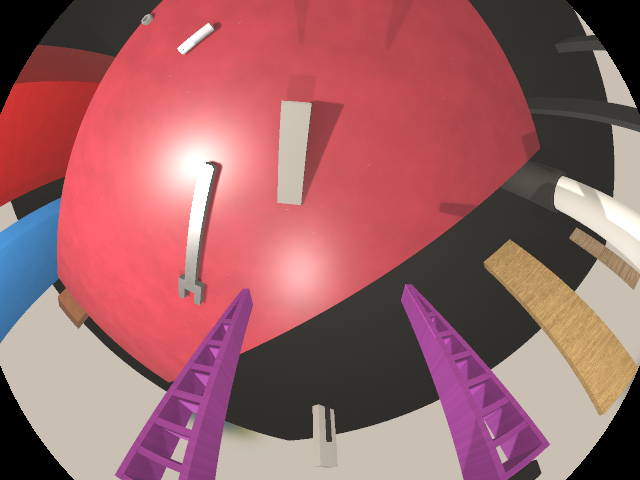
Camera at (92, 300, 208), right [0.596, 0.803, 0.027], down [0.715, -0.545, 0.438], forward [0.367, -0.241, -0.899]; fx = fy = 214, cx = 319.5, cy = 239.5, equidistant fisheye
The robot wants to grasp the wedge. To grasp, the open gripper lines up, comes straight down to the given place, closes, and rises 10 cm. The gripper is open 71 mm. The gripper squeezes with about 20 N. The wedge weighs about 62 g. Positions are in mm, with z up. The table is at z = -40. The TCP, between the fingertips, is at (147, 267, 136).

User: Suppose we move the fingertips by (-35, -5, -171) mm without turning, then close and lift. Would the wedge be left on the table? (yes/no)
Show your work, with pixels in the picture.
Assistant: Open fingertips: (267, 178) and (328, 176)
Their height above the table: 5 mm
Way in: clear.
The fingers overlap it by 11 mm from their tips.
Width at the pads: 28 mm
Once gripped, the pads press on it head-on.
Weight: about 62 g
Center of mass: (294, 142), 40 mm horizontally from the middle of where it's gripped
The pads can hold that.
Answer: no

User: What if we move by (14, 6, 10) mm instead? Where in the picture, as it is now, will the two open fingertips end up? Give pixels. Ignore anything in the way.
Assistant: (278, 325) and (430, 315)

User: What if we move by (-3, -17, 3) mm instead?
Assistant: (223, 311) and (371, 311)

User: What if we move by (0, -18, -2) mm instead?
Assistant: (230, 308) and (370, 307)

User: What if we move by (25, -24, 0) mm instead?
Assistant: (255, 341) and (381, 338)

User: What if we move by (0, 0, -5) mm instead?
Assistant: (253, 289) and (399, 285)

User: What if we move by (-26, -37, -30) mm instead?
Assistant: (196, 262) and (308, 262)

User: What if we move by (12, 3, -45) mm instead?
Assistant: (283, 261) and (390, 258)
